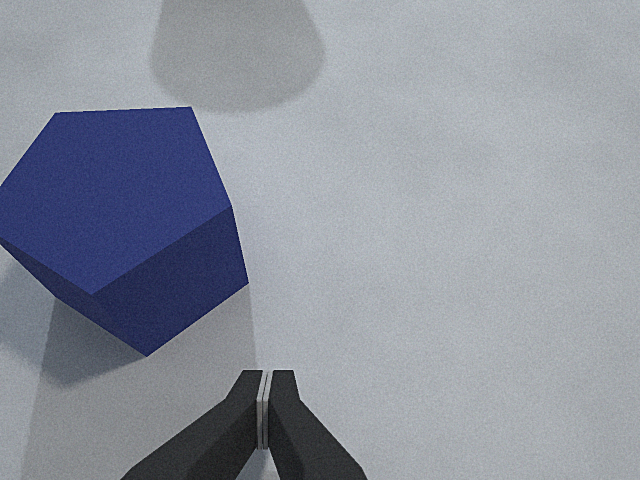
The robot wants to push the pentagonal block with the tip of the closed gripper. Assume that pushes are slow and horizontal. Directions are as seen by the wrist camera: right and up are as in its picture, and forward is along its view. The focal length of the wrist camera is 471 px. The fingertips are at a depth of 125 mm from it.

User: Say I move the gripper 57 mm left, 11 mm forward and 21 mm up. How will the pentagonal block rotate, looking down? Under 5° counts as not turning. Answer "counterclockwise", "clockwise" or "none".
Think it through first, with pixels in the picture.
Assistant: The push goes from [268, 392] to [77, 306].
In the picture, it goes mostly left.
The center of mass is at [136, 227]. Projected to the push's height, it's at [144, 241].
The push's line passes below the center of mass.
Pushing left, below the center of mass, turns it clockwise.
Answer: clockwise
